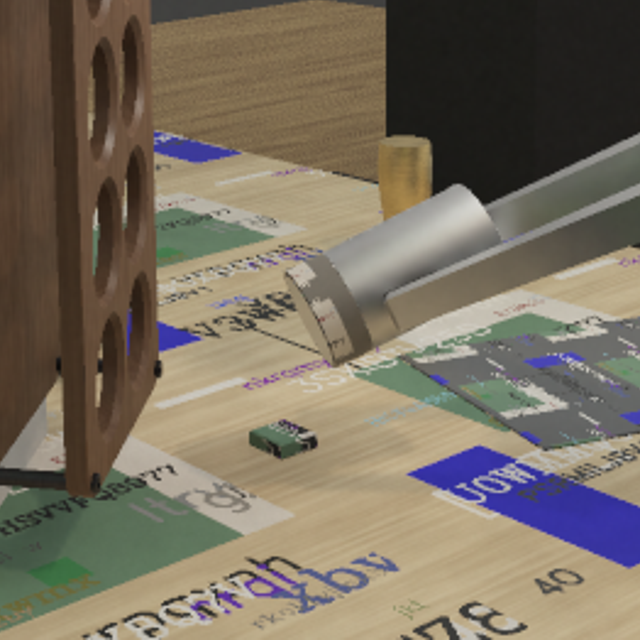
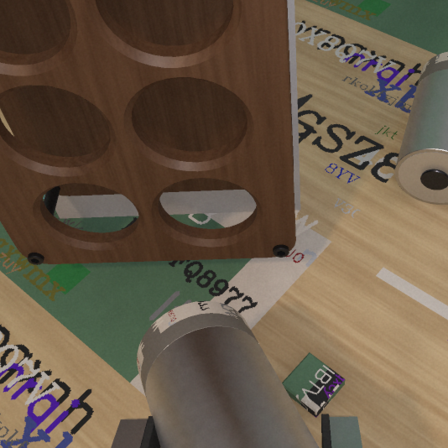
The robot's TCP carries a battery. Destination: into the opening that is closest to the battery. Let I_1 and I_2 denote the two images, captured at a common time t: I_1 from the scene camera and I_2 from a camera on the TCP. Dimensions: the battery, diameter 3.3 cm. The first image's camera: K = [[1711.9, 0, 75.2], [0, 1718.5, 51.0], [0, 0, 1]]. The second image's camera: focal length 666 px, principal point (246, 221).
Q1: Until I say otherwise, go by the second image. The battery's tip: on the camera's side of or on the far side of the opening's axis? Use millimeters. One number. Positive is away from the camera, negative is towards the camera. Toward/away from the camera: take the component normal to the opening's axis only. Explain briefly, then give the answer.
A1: The second image: tip at (195, 350), opening at (207, 214)
The first image: tip at (309, 320), opening at (139, 330)
Let g be the gap along the axis, d the offset away from the second image's camera, and s the offset to the right in the second image
s ≈ -0.7 mm
In the second image it looks 38.3 mm out along the axis: 0.79 g + 0.61 d = 38.3
In the first image it looks -5.7 mm across the axis (down is positive): 0.99 d - 0.17 s = -5.7
Solving: g = 53.0 mm, d = -5.9 mm
=> -5.9

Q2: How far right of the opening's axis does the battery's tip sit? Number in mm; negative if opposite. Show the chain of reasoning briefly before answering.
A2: Tip at (195, 350), opening at (207, 214)
Gap along the axis ≈ 53.1 mm
Pushed straight in, it lands at (205, 203)
Its miss has a component of 2.2 px left
Scale that way ≈ 3.01 px/mm
Offset = 2.2 / 3.01 = 0.7 mm
=> -0.7

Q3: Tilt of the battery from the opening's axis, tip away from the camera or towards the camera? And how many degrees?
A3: 28° away

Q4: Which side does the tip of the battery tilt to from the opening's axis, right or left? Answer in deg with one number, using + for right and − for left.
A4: -17
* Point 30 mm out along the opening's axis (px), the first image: (234, 335)
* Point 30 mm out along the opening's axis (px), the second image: (201, 291)
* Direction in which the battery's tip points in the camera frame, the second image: [-0.32, -0.42, 0.85]
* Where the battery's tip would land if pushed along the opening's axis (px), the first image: (139, 312)
